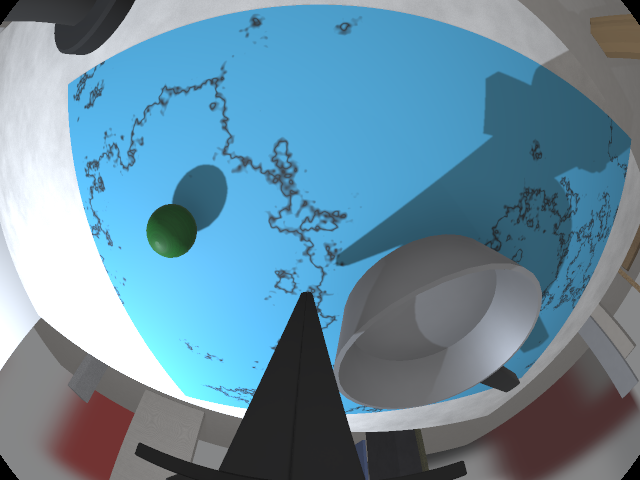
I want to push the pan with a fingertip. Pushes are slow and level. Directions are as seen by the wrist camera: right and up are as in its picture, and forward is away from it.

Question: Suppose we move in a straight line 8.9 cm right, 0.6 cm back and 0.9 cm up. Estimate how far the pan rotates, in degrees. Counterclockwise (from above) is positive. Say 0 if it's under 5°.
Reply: -30
